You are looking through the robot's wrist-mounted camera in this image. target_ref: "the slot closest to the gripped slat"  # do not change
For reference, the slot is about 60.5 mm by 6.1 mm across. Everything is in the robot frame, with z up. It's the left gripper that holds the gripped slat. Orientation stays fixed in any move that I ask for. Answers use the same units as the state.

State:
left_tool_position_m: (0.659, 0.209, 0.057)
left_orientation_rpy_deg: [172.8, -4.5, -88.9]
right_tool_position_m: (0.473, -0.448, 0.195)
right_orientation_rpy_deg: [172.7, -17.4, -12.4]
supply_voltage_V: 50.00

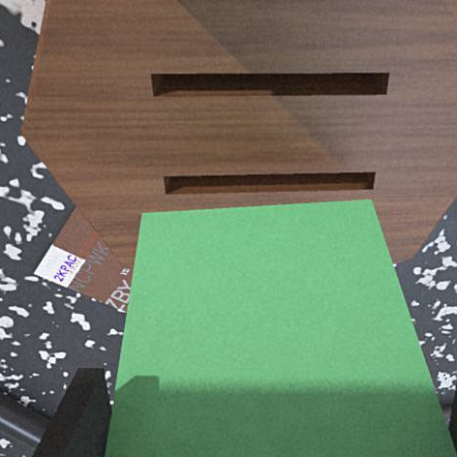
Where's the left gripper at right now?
(0.659, 0.209, 0.057)
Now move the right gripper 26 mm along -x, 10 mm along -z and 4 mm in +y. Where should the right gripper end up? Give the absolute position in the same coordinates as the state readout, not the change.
(0.447, -0.444, 0.185)
